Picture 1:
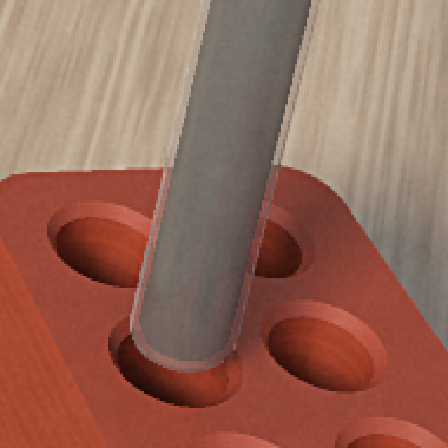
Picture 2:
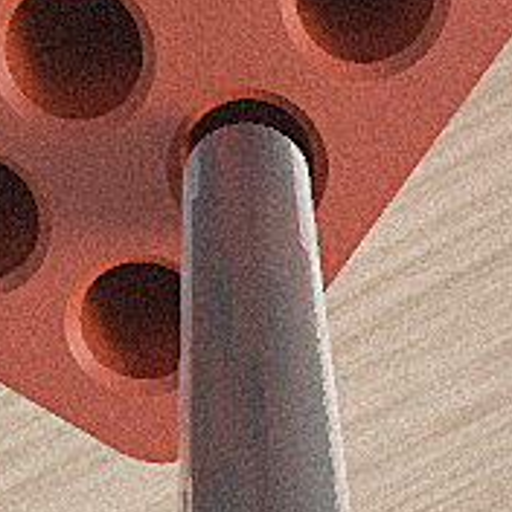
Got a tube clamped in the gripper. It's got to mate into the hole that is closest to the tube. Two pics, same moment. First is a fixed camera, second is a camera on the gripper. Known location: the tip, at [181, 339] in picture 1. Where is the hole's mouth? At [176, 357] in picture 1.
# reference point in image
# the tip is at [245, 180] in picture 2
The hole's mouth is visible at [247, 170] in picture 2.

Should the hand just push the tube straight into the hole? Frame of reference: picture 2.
No. Swing the tube's back end 3 degrees left and 5 degrees closer to the camera, pivoting on its tip. Then guide it straight in.
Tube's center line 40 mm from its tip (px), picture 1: [255, 25]
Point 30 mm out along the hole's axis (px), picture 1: [260, 134]
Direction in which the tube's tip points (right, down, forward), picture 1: [-0.22, 0.91, 0.35]
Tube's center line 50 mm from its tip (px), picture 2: [261, 472]
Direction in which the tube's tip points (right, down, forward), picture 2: [-0.02, -0.63, 0.78]
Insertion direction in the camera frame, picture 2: [0.02, -0.55, 0.84]
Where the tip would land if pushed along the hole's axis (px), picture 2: [246, 172]
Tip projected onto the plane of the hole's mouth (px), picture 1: [175, 356]
